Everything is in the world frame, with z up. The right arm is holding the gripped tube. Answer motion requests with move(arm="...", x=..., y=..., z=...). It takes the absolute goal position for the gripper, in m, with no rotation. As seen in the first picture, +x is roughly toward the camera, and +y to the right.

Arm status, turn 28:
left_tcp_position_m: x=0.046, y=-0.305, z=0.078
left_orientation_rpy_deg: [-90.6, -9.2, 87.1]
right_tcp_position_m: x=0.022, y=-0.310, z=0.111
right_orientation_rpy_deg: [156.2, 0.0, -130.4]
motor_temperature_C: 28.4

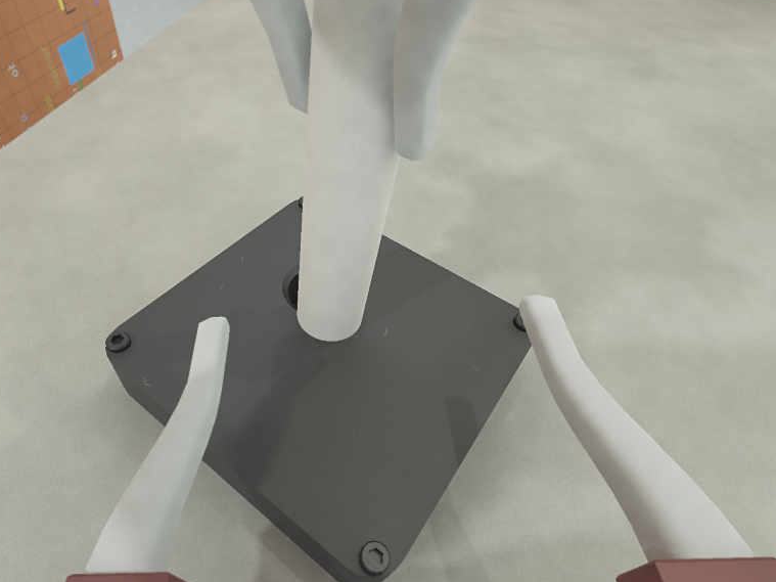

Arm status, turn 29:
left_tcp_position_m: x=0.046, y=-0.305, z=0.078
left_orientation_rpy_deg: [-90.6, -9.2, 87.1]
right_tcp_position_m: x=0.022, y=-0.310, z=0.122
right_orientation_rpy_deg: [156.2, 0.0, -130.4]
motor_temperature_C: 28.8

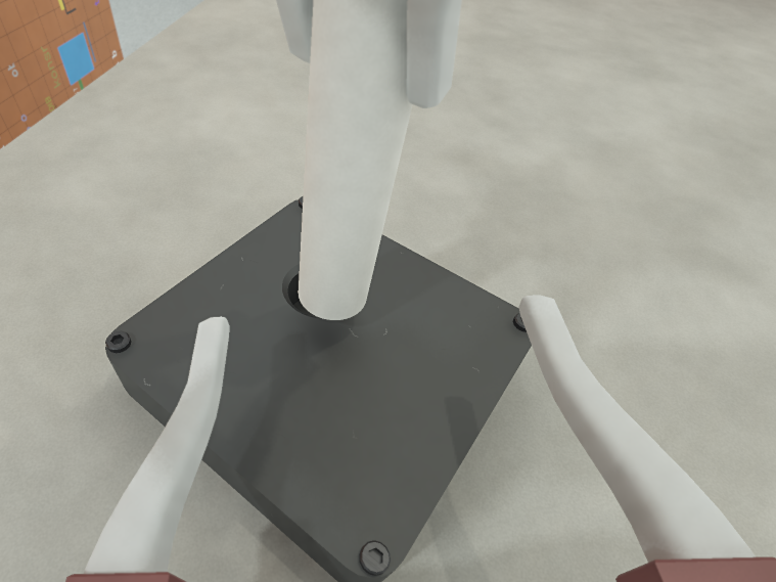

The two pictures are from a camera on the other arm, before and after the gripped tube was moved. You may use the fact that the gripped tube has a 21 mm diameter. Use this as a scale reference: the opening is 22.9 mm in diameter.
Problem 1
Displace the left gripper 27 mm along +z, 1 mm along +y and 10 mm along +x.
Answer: move(arm="left", x=0.056, y=-0.304, z=0.105)
